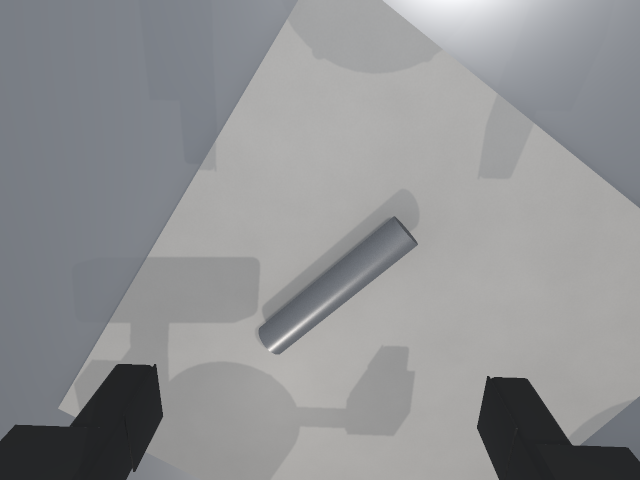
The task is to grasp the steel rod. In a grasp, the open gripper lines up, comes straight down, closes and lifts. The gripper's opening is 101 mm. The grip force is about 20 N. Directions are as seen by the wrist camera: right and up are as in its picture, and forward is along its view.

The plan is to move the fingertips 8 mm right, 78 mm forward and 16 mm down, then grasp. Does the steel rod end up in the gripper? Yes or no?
No
